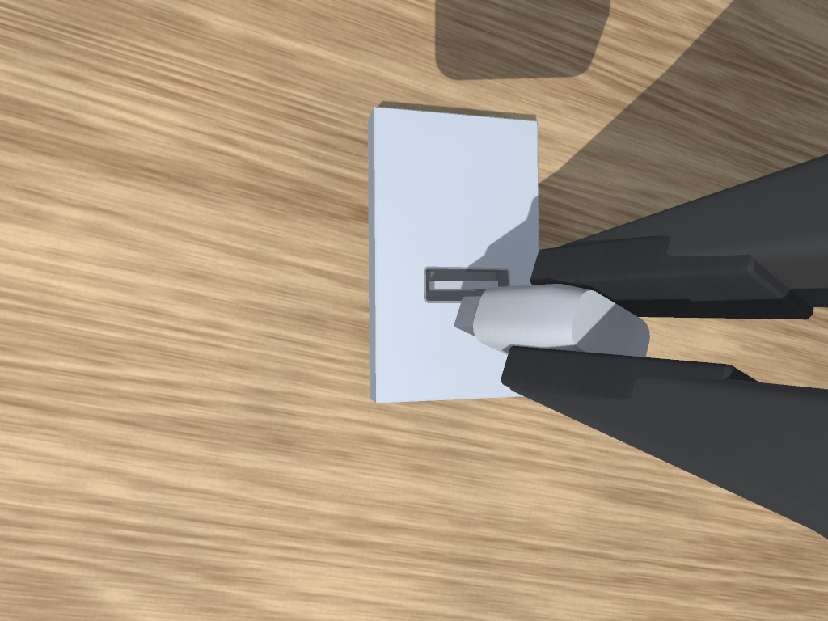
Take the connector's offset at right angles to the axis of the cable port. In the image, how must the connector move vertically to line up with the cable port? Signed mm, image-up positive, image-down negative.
+10.2 mm
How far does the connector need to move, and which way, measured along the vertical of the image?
10.2 mm toward the top
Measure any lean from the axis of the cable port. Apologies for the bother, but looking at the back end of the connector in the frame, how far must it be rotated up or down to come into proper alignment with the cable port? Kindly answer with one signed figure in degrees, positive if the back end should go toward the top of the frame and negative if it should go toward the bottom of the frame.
+2.0°
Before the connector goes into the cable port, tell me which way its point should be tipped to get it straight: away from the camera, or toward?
Away
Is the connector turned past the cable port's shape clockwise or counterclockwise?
clockwise
